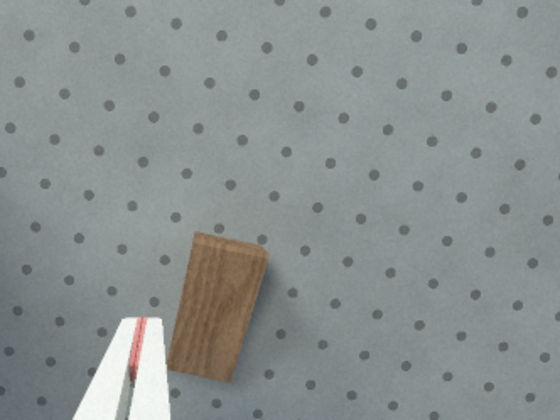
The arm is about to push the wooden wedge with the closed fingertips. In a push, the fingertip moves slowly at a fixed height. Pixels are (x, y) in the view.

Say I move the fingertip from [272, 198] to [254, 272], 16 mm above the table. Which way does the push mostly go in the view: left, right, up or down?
down

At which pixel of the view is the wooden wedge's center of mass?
[217, 293]

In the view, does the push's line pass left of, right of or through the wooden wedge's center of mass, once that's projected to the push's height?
Right of it

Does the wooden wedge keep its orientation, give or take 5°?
No
